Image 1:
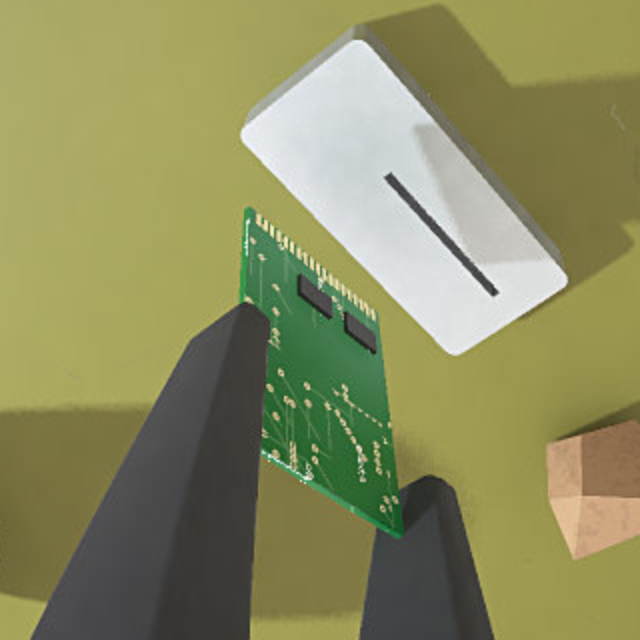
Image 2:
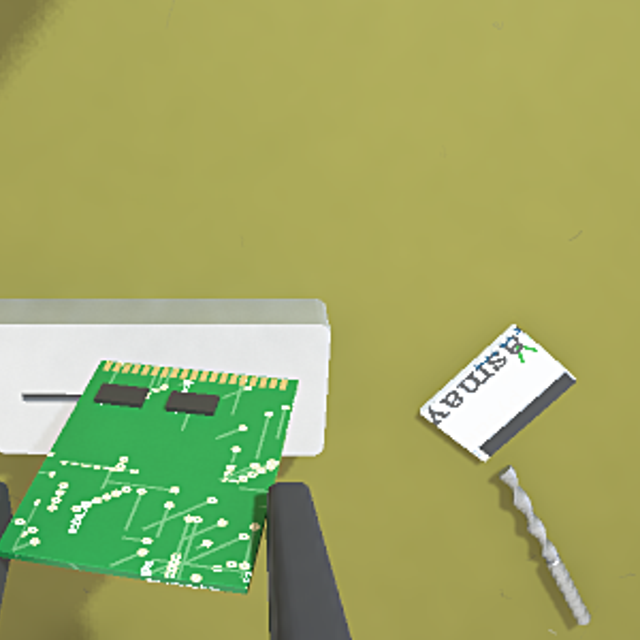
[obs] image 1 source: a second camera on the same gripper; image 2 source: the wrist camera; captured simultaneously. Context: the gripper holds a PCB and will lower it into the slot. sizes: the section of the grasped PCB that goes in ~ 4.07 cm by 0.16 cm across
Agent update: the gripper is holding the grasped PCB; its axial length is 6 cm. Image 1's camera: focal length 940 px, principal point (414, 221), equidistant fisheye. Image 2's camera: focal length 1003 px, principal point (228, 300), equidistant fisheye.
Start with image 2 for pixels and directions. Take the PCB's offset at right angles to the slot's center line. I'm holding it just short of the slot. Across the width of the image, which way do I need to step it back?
To the left.

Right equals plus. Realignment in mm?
-18.2 mm

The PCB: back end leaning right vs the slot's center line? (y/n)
no

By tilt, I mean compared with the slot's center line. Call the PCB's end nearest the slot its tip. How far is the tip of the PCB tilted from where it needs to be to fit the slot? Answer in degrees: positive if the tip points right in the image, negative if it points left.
+11°

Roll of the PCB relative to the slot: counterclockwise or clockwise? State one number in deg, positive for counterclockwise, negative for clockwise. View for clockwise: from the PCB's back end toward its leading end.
0

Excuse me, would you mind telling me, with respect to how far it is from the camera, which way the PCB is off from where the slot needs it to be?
Too near the camera
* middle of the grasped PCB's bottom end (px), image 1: (314, 263)
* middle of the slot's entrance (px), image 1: (443, 237)
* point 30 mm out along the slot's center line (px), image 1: (447, 309)
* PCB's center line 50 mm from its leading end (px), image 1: (322, 447)
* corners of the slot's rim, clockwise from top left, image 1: (383, 177), (390, 172), (500, 292), (492, 297)
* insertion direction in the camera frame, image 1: [0.00, -0.48, 0.88]
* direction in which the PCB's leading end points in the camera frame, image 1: [-0.11, -0.60, 0.79]
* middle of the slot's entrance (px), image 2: (110, 398)
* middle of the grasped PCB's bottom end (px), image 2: (198, 372)
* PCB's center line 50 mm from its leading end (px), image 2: (133, 533)
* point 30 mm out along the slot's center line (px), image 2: (95, 480)
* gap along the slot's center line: 18.9 mm
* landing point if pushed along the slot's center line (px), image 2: (200, 326)
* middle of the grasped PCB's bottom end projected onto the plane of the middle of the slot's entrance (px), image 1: (321, 221)
